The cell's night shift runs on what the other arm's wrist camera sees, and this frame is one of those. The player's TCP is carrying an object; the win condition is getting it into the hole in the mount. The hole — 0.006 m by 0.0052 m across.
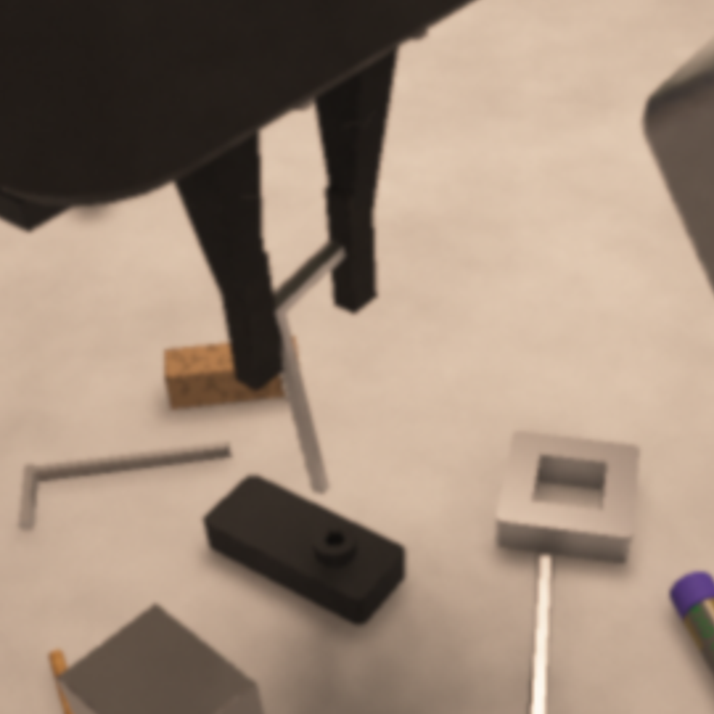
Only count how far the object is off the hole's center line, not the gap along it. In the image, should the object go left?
No
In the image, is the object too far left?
Yes
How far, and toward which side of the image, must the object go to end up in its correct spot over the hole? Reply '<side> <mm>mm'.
right 2mm
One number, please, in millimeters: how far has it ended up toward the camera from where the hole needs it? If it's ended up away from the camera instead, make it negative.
-2 mm
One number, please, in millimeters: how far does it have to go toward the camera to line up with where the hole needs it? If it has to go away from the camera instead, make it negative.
+2 mm
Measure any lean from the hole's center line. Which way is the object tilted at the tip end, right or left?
Right
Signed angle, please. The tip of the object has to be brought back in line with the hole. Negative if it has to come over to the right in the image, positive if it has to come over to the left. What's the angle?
5°
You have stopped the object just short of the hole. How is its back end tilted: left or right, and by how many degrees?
Left, 5°
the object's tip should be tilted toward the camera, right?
yes
